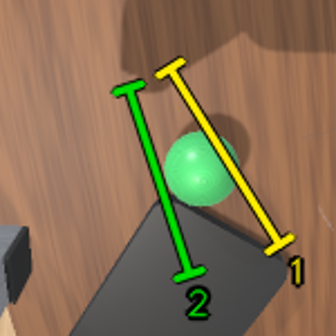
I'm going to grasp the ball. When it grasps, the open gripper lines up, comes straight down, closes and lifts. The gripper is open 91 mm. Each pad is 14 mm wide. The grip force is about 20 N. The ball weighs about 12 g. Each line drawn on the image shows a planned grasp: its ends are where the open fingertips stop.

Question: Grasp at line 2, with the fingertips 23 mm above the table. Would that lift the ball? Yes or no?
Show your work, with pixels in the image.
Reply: Open fingertips: (128, 88) and (189, 274)
Way in: clear.
The fingers overlap it by 5 mm from their tips.
They meet a corner or a slope.
That's too steep for friction to hold.
Answer: No
